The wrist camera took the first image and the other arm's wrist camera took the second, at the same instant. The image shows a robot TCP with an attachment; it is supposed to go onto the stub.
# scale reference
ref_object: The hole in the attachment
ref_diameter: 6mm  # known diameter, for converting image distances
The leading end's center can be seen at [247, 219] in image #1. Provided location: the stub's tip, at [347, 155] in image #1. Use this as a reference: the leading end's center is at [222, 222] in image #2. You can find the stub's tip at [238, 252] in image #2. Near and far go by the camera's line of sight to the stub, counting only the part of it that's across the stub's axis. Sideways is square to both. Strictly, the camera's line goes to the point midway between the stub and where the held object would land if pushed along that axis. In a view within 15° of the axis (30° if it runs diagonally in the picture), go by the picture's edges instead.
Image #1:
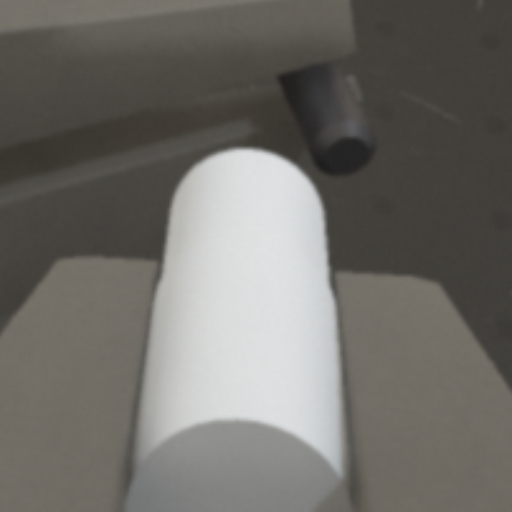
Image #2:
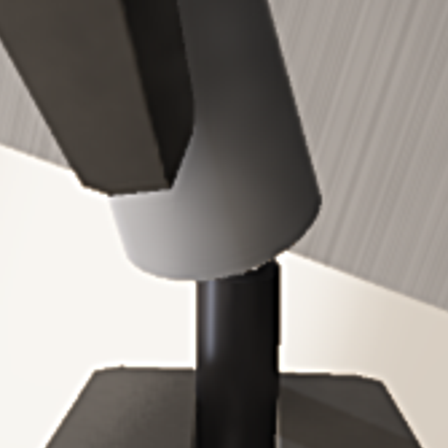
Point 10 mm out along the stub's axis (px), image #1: [385, 238]
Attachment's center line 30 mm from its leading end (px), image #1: [240, 468]
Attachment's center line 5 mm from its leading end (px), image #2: [200, 146]
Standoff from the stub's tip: 5.5 mm
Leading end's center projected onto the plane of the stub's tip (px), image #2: [221, 314]
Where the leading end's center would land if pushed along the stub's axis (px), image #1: [231, 174]
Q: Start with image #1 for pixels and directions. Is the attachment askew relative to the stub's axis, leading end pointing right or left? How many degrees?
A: Right, 8.6 degrees
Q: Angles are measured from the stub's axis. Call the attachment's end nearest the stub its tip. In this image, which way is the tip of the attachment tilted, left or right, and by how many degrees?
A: Right, 8.6 degrees
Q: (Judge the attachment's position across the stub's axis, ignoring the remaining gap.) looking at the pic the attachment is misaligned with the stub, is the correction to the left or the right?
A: to the right
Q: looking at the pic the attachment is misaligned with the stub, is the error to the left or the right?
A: to the left
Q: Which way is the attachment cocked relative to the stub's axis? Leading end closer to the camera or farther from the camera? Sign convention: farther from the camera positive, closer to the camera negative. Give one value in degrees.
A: 17.0
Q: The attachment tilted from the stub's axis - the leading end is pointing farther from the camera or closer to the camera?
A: Farther
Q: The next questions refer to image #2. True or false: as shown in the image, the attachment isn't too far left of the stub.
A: False
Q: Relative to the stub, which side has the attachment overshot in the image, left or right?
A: Left
